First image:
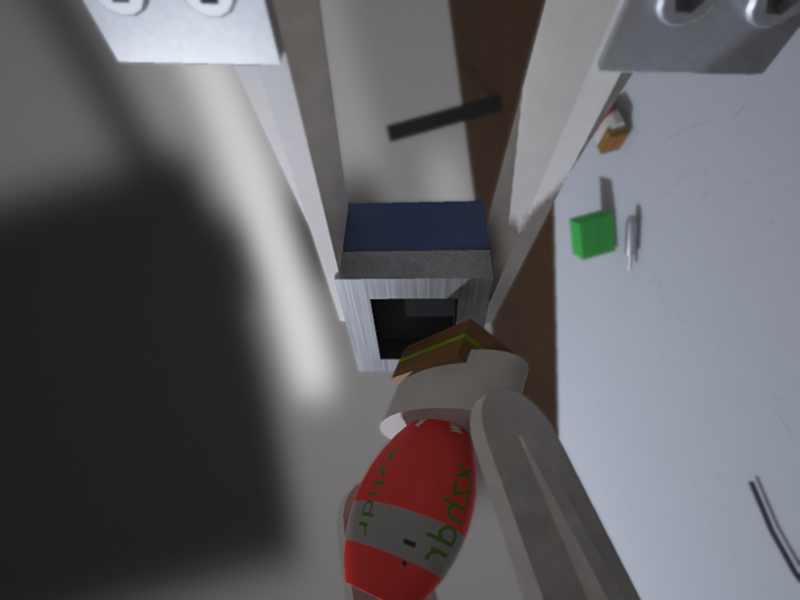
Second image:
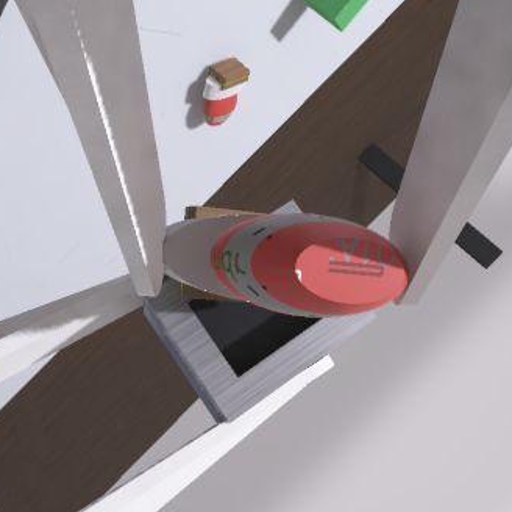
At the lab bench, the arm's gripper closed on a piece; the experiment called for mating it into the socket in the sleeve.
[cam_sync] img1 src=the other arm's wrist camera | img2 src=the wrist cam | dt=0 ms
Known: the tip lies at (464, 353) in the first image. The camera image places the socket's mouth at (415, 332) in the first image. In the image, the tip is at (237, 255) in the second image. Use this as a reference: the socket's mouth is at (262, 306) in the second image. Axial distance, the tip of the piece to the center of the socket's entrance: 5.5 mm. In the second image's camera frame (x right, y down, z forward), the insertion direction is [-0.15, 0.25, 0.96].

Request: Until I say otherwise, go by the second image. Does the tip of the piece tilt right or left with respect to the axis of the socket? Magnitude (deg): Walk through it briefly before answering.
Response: Tip at (237, 255)
30 mm back along its center line: (296, 263)
If it were straight, that would be at (261, 208)
The difference has a component of 37.4 px right
At about 6.01 px/mm, that's 37.4 / 6.01 = 6.2 mm
Its back end leans asin(6.2 / 30) = 12° that way, so its tip points left
Answer: 12° left

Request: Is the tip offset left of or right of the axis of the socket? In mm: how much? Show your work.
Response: Tip at (237, 255), socket at (262, 306)
Gap along the axis ≈ 5.5 mm
Pushed straight in, it lands at (234, 262)
Its miss has a component of 28.6 px left
Scale that way ≈ 4.68 px/mm
Offset = 28.6 / 4.68 = 6.1 mm
Answer: 6.1 mm left

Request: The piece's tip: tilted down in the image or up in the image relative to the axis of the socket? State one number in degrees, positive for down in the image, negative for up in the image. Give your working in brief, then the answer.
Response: Tip at (237, 255)
30 mm back along its center line: (296, 263)
If it were straight, that would be at (261, 208)
The difference has a component of 49.9 px down in the image
At about 5.87 px/mm, that's 49.9 / 5.87 = 8.5 mm
Its back end leans asin(8.5 / 30) = 16° that way, so its tip points up in the image
Answer: -16

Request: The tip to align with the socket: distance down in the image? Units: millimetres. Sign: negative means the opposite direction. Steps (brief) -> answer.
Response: Tip at (237, 255), socket at (262, 306)
Gap along the axis ≈ 5.5 mm
Pushed straight in, it lands at (234, 262)
Its miss has a component of 42.9 px up in the image
Scale that way ≈ 4.63 px/mm
Offset = 42.9 / 4.63 = 9.3 mm
Answer: 9.3

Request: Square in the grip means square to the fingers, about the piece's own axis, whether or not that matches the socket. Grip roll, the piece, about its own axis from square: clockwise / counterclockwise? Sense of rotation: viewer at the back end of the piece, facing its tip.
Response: clockwise

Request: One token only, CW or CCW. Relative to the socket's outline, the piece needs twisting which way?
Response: CCW

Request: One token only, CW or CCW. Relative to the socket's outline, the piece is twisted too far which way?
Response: CW
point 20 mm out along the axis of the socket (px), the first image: (414, 414)
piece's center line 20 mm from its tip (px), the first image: (434, 435)
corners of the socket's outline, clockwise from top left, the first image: (369, 298), (458, 298), (452, 359), (380, 359)
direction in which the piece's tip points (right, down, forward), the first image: [0.38, -0.75, 0.54]
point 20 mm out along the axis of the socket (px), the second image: (280, 285)
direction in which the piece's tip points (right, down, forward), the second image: [-0.35, -0.05, 0.94]
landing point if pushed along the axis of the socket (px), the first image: (463, 332)

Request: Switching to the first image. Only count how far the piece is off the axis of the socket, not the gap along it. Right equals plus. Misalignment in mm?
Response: 11.1 mm

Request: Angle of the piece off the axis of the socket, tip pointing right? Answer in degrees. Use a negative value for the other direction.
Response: 21

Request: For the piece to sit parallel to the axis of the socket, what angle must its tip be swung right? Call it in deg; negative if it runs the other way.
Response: -21
